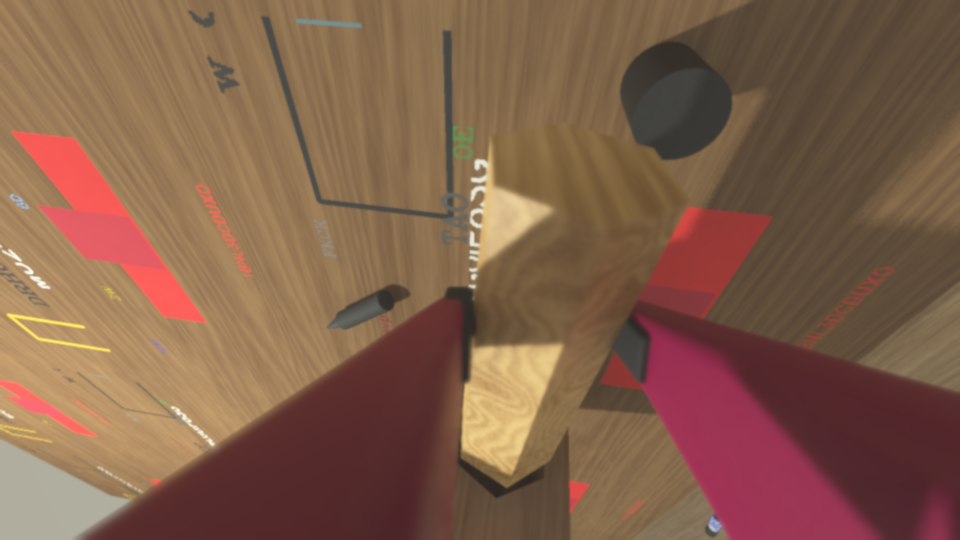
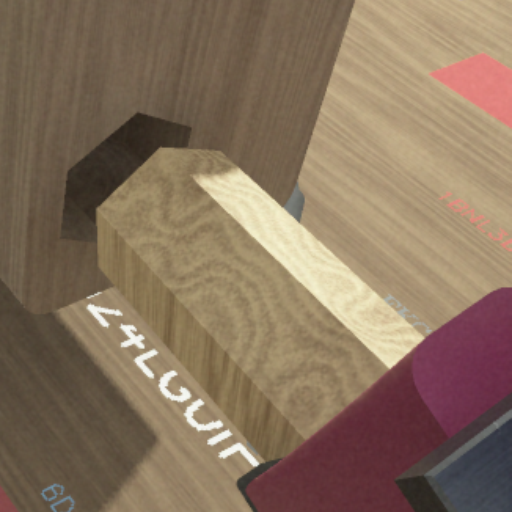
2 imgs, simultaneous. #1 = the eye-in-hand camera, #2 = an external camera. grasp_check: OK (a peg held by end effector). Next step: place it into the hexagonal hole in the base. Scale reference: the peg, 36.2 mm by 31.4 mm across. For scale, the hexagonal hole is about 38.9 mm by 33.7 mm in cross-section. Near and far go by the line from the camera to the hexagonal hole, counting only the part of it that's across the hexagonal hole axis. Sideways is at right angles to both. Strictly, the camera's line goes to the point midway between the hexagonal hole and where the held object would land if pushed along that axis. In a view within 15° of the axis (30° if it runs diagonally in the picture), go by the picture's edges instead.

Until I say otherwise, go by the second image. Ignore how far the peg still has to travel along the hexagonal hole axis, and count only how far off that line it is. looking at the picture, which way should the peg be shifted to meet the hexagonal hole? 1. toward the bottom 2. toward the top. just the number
1

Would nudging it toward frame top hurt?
Yes

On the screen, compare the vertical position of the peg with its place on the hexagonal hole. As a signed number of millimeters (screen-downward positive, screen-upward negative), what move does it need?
+1 mm

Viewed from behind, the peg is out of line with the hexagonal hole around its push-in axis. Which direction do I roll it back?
Clockwise

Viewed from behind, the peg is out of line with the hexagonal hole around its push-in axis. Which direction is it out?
Counterclockwise

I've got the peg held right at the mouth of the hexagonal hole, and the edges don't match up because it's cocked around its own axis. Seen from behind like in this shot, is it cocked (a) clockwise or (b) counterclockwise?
b

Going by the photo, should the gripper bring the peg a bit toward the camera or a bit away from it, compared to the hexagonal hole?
A bit away from the camera, 1 mm.

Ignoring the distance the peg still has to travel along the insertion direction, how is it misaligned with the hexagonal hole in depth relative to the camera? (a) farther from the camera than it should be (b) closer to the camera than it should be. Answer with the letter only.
b

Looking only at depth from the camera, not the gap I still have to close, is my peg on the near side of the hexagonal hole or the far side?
It's on the near side.
